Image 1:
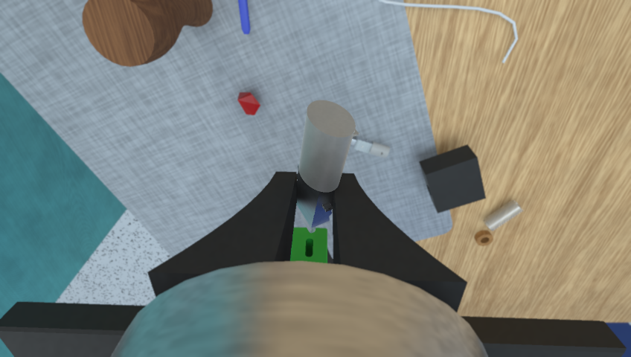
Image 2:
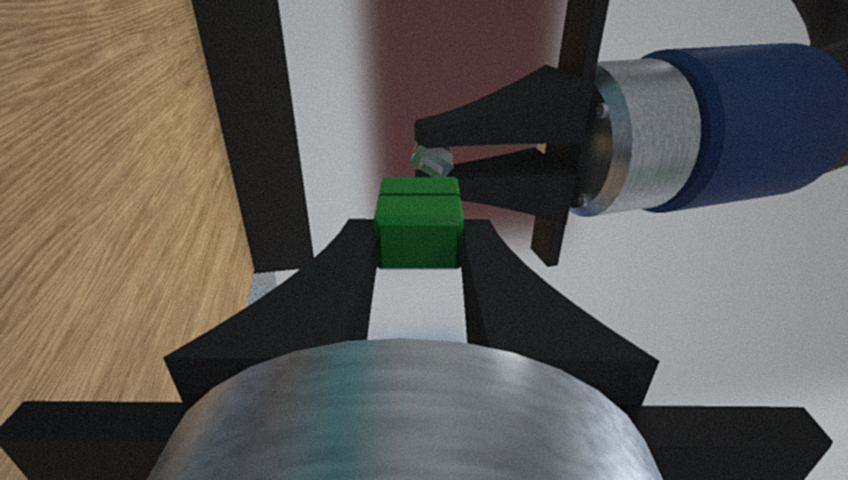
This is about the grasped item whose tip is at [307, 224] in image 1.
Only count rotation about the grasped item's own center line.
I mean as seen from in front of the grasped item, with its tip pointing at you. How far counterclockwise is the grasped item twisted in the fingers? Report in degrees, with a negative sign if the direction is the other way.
-31.3
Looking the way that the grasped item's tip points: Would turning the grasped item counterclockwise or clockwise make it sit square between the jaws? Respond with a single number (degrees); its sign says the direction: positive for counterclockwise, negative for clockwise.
-31.3
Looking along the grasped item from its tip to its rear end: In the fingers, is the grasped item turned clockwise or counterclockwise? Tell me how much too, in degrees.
31.3° clockwise
